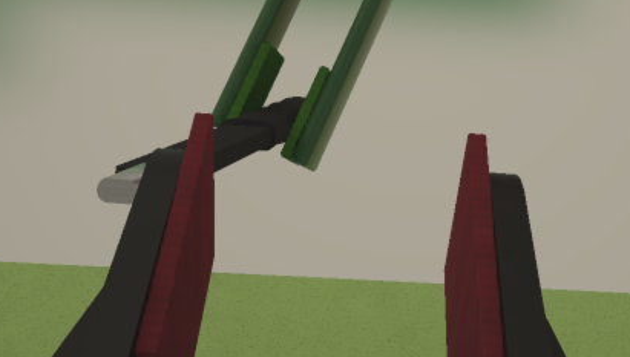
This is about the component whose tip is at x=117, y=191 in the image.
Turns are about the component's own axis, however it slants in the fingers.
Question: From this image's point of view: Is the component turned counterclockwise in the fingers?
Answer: Yes
